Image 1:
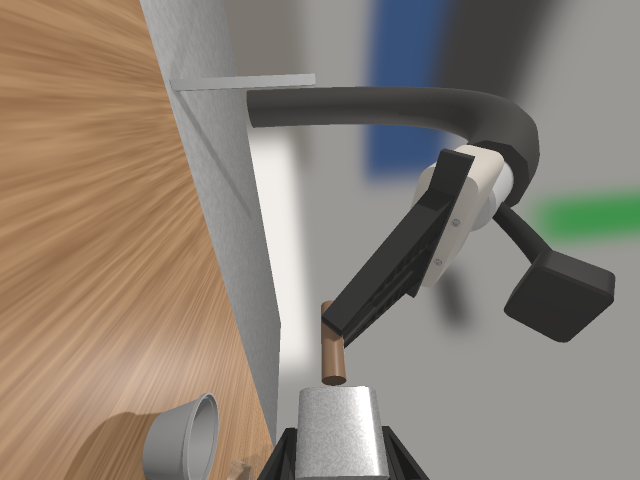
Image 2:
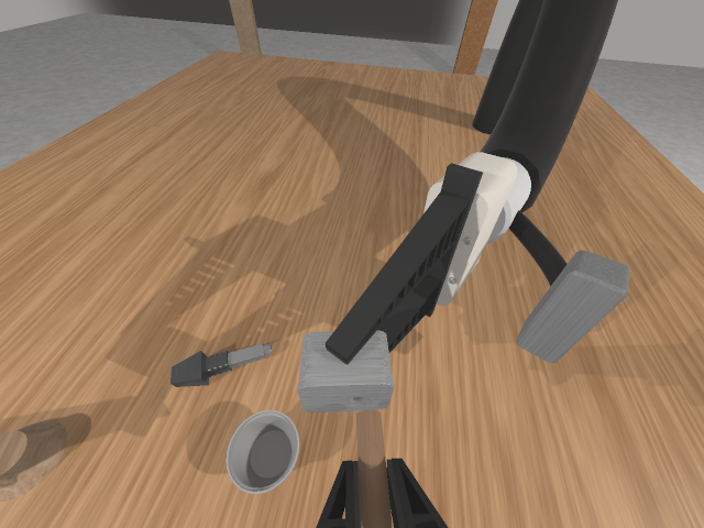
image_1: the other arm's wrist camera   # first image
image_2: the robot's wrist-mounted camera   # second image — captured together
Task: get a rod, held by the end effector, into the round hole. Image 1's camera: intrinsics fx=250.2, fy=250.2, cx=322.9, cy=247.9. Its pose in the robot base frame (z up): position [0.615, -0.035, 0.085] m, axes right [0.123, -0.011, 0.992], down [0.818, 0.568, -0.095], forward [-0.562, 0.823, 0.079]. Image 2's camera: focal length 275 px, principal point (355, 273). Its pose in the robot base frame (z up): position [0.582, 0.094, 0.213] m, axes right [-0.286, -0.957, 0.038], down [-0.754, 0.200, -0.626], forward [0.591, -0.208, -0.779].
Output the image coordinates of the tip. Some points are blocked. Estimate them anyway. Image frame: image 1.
(334, 380)

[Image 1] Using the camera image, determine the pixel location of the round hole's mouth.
(328, 399)

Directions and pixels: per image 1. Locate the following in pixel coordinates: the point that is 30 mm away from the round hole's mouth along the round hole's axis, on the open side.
(326, 330)

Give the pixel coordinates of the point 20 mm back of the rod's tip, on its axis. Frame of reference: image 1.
(332, 334)

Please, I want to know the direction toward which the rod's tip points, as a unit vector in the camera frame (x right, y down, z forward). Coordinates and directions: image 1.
[0.01, 0.66, -0.75]

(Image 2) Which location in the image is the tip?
(368, 414)

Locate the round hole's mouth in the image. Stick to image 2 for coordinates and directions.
(359, 401)

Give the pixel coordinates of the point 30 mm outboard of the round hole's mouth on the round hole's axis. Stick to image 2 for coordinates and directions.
(363, 492)

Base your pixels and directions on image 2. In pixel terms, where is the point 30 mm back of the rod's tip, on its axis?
(375, 513)

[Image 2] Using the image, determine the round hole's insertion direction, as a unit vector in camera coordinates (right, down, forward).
[-0.04, -0.71, 0.70]

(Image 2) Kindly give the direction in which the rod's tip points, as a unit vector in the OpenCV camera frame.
[-0.04, -0.71, 0.70]

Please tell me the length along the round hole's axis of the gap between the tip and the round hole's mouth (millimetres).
5.7 mm

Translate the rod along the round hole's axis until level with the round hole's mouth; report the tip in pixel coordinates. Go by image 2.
(367, 399)

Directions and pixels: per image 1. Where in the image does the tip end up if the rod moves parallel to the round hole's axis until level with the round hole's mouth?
(334, 396)

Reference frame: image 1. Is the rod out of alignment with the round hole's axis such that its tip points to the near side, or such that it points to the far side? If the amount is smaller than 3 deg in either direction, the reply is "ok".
ok

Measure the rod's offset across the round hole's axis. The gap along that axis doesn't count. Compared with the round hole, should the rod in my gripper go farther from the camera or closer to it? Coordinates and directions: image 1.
It should go farther from the camera.
